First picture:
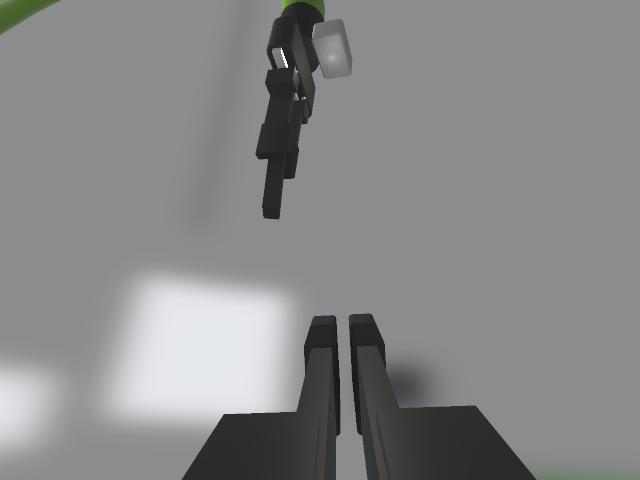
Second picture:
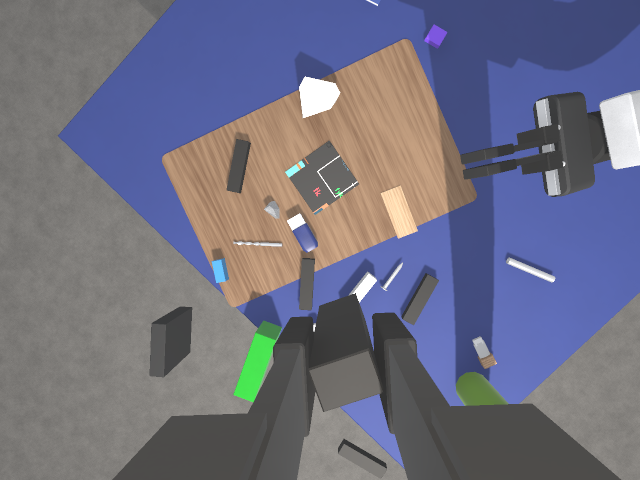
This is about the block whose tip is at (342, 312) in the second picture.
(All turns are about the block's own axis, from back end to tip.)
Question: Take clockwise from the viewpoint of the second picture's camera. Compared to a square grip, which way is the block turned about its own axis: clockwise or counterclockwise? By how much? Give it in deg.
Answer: 16° counterclockwise
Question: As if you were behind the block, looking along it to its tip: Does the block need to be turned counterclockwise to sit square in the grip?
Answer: No
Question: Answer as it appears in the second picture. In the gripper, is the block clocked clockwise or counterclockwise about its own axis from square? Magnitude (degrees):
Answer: 16° counterclockwise
